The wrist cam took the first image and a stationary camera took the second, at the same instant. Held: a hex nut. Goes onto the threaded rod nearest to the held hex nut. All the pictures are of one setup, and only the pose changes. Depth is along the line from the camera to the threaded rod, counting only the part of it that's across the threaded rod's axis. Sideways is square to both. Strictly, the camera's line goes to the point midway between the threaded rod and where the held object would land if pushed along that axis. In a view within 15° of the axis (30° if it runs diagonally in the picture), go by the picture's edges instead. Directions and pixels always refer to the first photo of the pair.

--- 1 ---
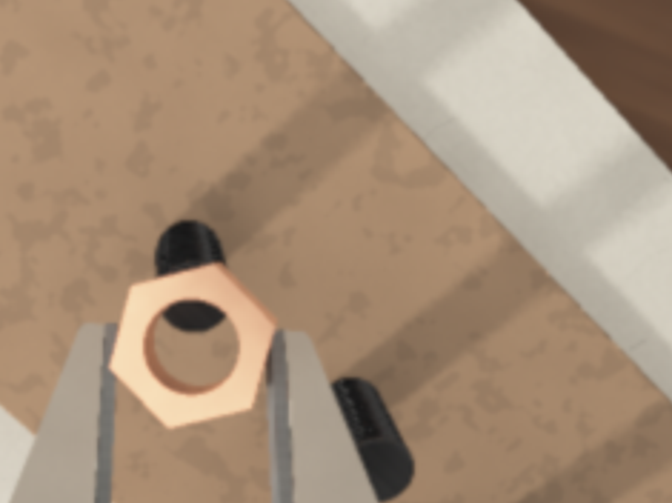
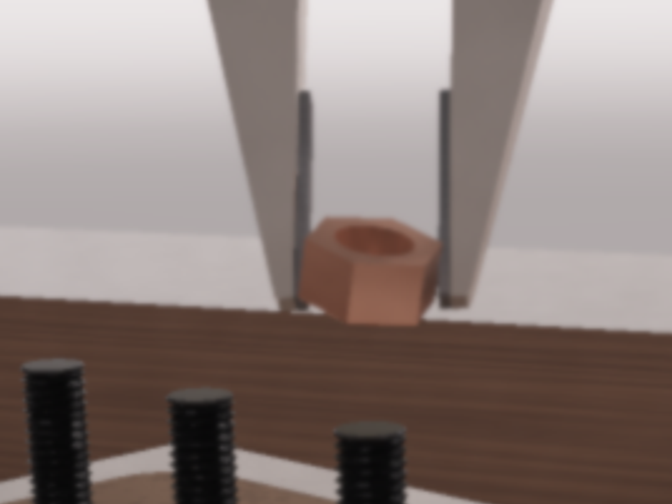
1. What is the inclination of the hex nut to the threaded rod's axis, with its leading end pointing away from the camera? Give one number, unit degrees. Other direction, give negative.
14
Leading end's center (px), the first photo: [199, 340]
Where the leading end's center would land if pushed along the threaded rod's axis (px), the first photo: [193, 299]
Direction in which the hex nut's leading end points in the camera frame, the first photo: [0.19, -0.15, 0.97]

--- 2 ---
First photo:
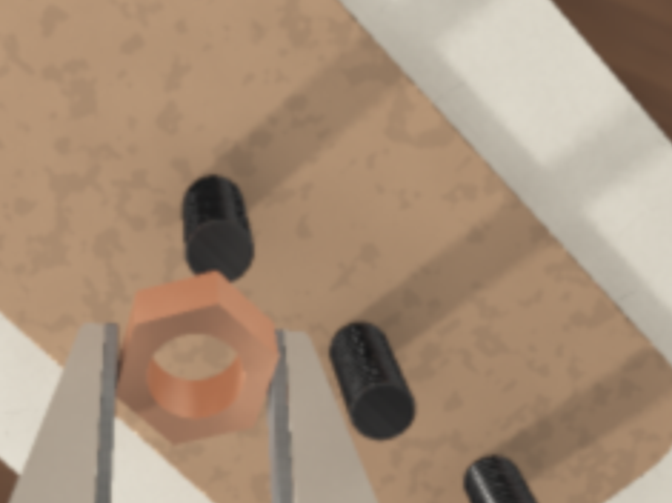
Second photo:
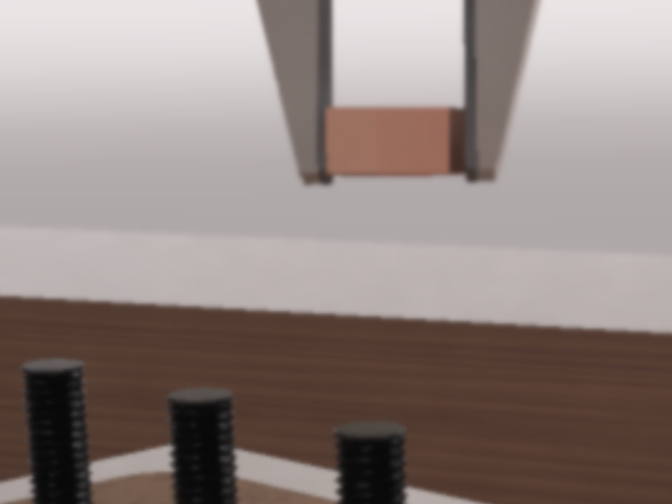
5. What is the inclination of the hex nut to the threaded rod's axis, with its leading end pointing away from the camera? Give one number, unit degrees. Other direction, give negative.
-6
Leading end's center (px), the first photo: [194, 340]
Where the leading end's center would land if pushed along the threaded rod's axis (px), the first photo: [188, 250]
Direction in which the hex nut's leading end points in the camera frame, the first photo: [0.06, -0.52, 0.85]

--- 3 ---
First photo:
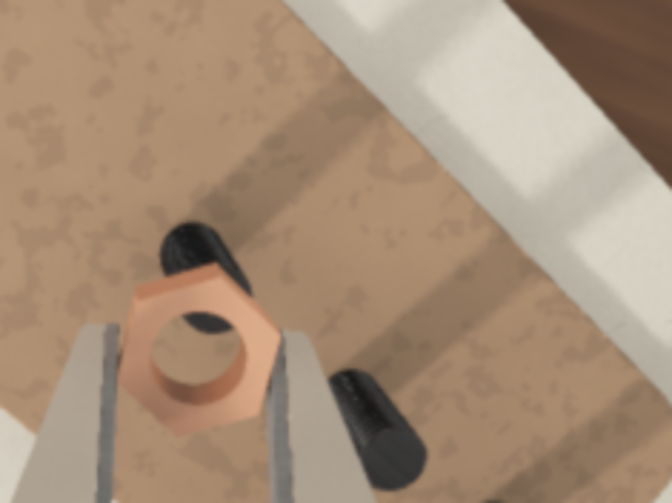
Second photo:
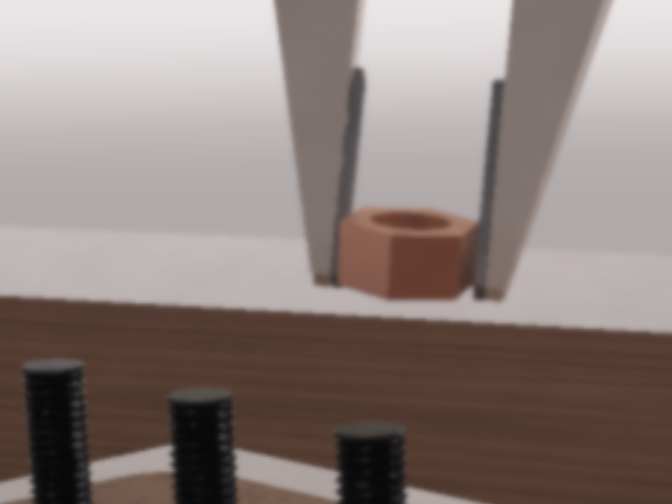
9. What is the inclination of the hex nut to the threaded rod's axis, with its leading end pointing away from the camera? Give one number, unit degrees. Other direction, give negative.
6
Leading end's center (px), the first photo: [194, 340]
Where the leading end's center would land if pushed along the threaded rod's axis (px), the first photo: [174, 293]
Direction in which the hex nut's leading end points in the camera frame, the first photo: [0.03, -0.30, 0.95]

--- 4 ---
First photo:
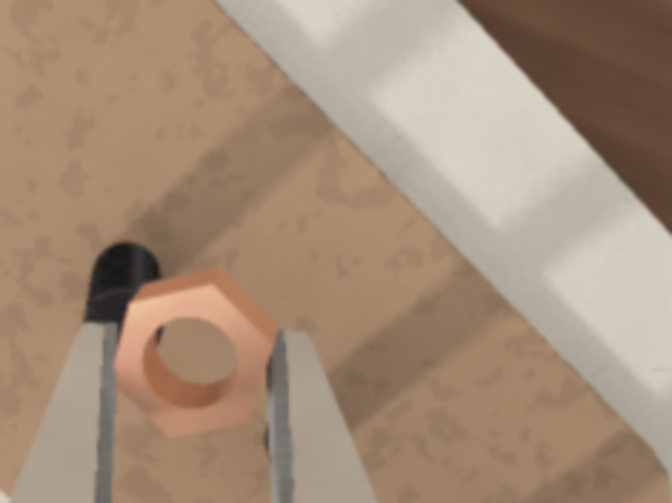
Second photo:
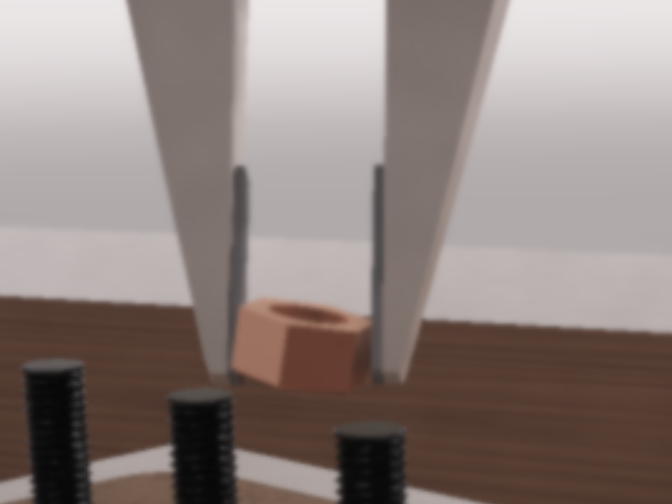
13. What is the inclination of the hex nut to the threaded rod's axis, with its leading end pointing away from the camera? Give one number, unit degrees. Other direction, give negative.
1
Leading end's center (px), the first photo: [200, 340]
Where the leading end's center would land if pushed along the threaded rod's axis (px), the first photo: [198, 322]
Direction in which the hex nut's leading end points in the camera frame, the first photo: [0.22, -0.35, 0.91]

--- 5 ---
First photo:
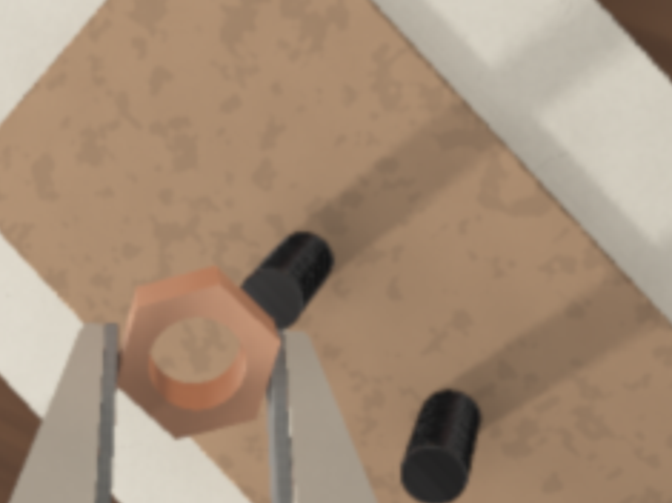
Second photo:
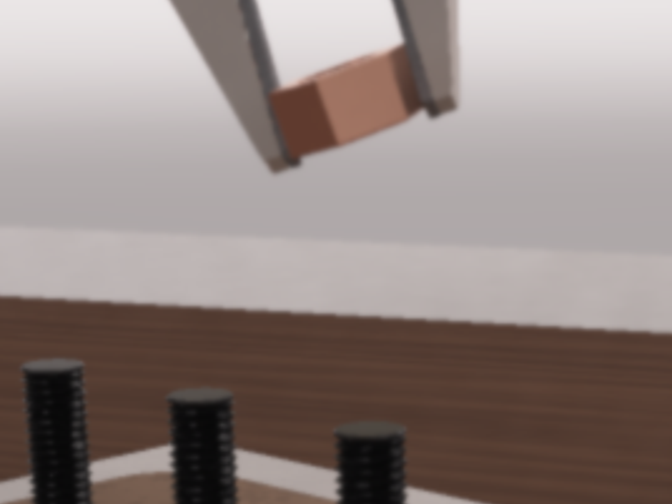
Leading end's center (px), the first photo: [194, 340]
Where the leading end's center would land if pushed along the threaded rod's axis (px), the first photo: [270, 259]
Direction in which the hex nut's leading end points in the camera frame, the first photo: [0.04, -0.36, 0.93]

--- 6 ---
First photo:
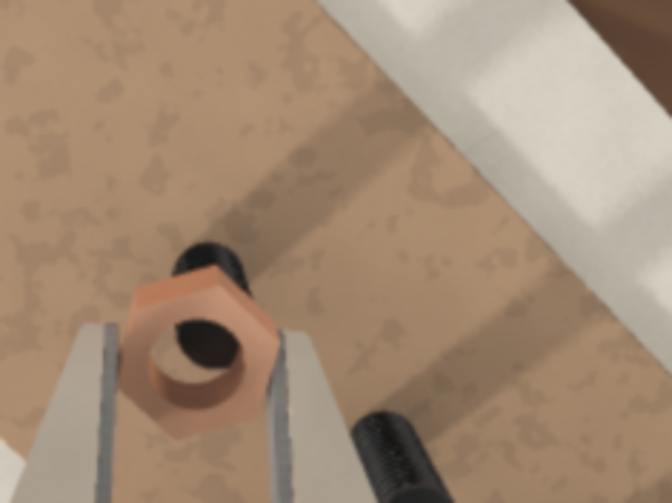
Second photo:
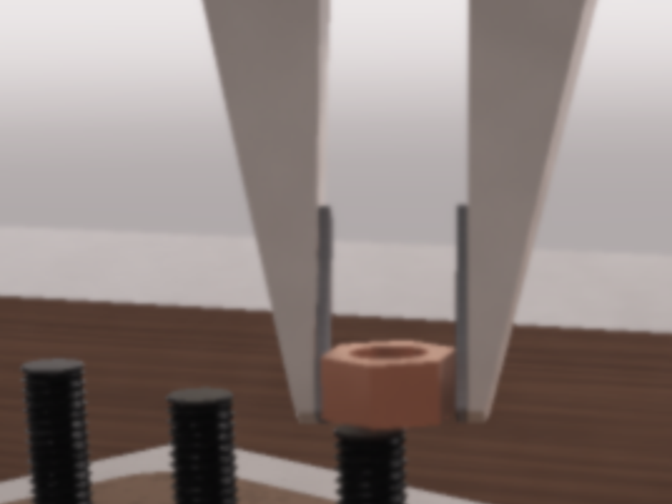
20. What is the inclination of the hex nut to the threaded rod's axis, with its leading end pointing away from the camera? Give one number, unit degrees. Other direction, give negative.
0
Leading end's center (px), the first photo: [194, 340]
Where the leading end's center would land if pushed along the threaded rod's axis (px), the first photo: [193, 335]
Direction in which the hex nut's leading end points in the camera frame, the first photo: [0.04, -0.37, 0.93]
